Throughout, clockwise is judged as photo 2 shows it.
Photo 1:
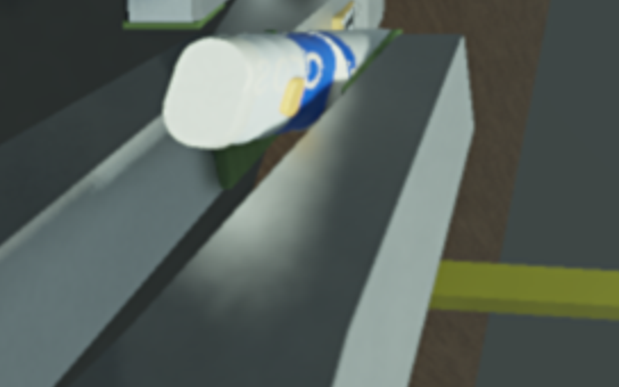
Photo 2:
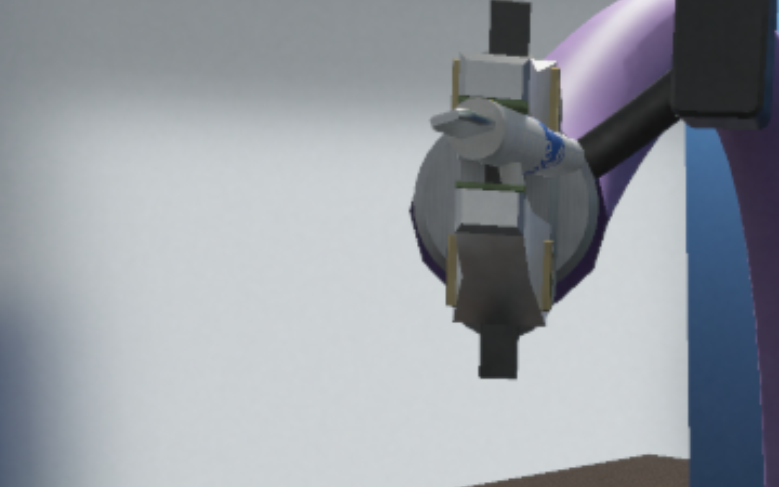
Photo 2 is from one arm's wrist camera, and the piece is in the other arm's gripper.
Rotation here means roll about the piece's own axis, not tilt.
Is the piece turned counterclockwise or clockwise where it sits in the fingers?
Counterclockwise

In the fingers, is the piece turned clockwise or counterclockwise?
Counterclockwise
